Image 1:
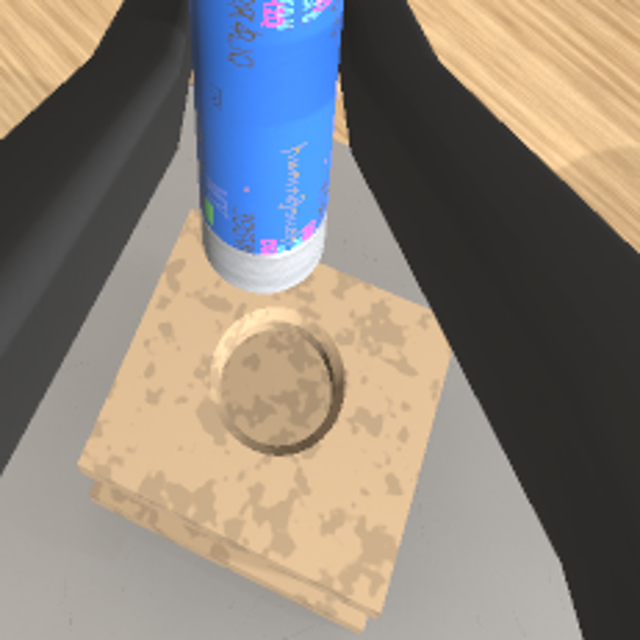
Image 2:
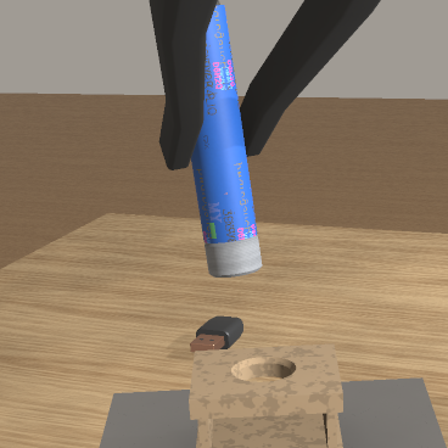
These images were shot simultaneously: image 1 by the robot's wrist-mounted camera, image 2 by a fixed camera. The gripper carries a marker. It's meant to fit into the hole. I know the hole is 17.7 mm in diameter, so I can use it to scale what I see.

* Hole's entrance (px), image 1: (277, 378)
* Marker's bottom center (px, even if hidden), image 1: (263, 236)
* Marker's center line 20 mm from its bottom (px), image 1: (264, 156)
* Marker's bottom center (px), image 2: (235, 272)
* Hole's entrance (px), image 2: (263, 369)
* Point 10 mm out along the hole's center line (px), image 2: (261, 339)
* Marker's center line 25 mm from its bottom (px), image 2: (224, 194)
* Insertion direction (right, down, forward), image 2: [0.06, 0.93, 0.36]
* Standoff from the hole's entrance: 30 mm
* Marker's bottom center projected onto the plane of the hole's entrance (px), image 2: (241, 360)
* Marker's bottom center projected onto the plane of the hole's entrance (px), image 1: (255, 305)

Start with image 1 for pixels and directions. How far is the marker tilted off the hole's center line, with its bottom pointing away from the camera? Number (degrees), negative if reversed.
-8

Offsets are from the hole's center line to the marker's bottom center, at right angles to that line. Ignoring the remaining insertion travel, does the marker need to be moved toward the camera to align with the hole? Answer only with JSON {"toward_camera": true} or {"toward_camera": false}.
{"toward_camera": true}

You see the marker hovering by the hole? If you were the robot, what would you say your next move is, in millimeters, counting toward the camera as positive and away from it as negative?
+10 mm

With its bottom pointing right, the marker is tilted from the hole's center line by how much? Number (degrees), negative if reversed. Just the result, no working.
3

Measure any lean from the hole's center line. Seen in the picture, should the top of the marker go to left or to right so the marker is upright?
right

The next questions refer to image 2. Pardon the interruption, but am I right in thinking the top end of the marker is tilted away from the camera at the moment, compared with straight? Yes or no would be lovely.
Yes

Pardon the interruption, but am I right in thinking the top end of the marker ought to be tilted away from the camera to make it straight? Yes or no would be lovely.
No
